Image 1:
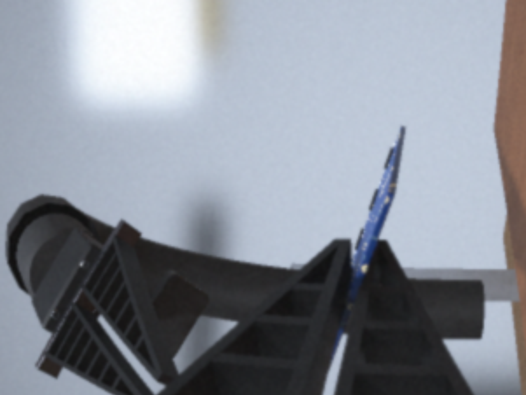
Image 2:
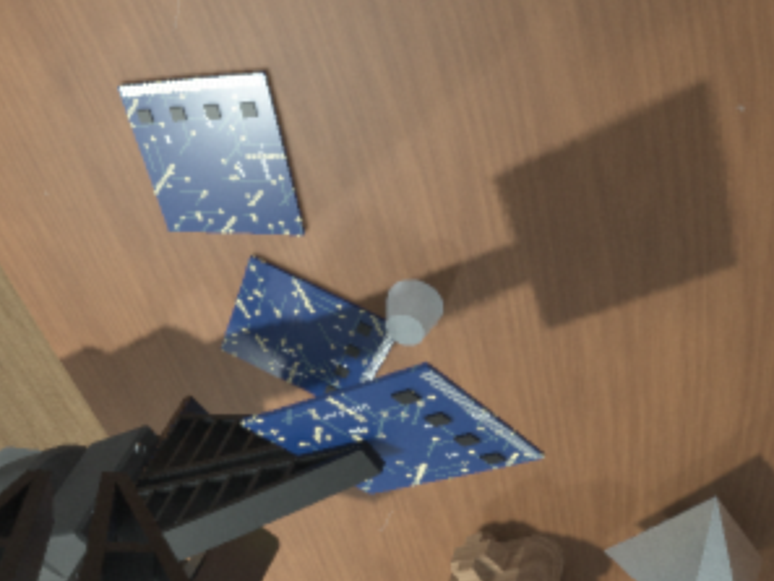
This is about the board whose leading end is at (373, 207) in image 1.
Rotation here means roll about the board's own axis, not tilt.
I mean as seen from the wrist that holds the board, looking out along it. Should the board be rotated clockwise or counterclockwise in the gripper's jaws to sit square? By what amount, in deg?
19° counterclockwise

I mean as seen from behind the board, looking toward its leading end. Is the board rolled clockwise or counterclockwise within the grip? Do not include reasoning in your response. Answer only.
Clockwise

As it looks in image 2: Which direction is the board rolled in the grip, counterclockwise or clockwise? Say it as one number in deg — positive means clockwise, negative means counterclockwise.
-19

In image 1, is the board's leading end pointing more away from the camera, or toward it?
Away

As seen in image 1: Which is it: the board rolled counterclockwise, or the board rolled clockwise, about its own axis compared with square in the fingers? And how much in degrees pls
19° clockwise
